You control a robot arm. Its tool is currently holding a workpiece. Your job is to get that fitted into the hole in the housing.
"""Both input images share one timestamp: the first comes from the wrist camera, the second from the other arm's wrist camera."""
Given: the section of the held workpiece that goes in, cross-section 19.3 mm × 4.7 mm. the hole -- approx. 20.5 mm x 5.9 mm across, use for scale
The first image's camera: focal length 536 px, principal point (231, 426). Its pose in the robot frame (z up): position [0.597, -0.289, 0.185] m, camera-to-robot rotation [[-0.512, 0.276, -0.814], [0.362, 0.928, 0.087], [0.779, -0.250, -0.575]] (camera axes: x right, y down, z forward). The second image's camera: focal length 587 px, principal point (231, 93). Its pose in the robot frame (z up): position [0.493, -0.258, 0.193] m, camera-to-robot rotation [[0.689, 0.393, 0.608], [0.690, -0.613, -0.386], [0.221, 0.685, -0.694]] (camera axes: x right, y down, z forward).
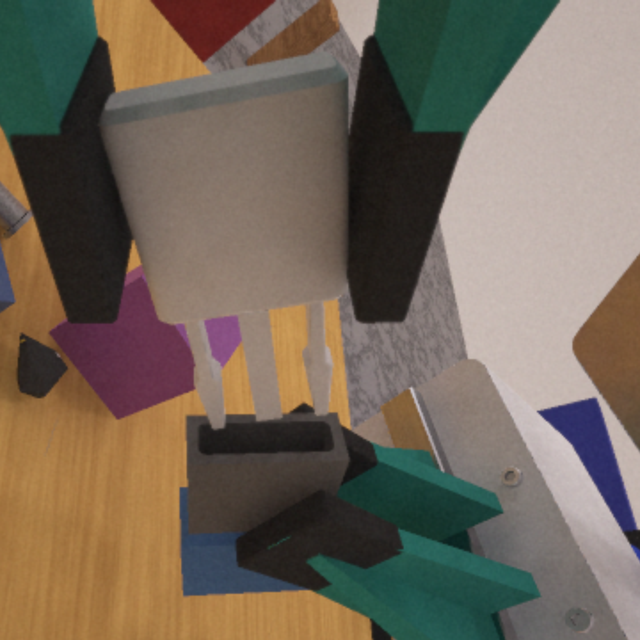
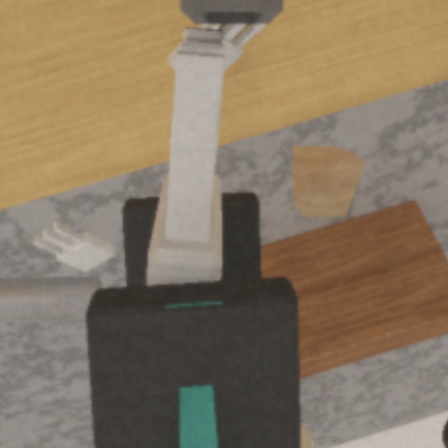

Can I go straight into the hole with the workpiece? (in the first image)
No. Swing the workpiece's back end 12 degrees right and 2 degrees to the near side, pivoting on its leading end. Turn it 2 degrees counterclockwise, as seen from its back end. Move the workpiece 3.3 mm to the near side. Then guide it straight in.

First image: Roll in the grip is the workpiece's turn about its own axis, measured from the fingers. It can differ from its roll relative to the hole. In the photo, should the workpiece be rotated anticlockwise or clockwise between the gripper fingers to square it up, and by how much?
It should be rotated 2° clockwise between the fingers.
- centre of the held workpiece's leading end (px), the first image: (268, 410)
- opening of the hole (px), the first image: (265, 437)
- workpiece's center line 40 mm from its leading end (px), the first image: (224, 124)
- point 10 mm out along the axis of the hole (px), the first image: (272, 392)
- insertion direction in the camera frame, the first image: [-0.05, 0.63, 0.77]
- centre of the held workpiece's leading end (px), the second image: (202, 40)
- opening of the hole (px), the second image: (231, 19)
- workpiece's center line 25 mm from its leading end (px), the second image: (187, 242)
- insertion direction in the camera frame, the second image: [0.00, -1.00, -0.06]
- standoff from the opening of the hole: 2.4 mm
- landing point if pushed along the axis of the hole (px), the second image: (202, 18)
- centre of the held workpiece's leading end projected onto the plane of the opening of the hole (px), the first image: (267, 420)
